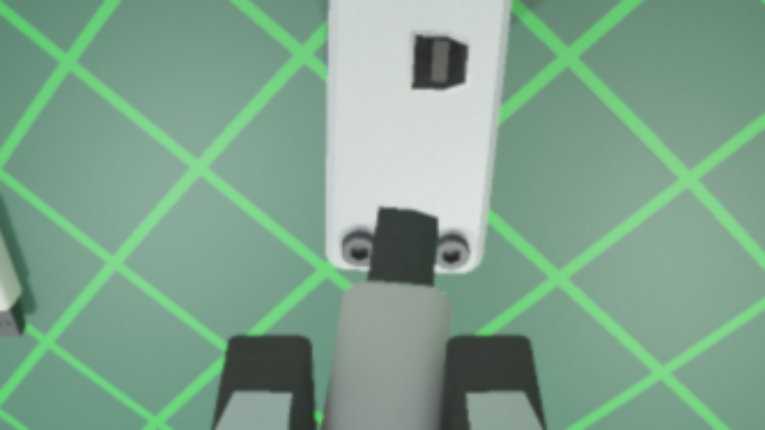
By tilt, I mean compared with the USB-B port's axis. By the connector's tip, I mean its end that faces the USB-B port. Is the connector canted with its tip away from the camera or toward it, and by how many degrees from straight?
Tip toward the camera, 17.4°

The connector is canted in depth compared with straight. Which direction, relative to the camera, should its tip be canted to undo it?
Away from the camera

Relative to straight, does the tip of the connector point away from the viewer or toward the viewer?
toward

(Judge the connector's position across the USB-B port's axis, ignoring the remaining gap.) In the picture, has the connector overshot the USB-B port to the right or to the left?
It has overshot to the left.

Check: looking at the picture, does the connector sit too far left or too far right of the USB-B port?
Too far left

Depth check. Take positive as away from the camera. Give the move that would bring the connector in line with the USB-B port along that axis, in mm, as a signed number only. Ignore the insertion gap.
-8.1

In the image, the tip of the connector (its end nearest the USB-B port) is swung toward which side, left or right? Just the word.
right
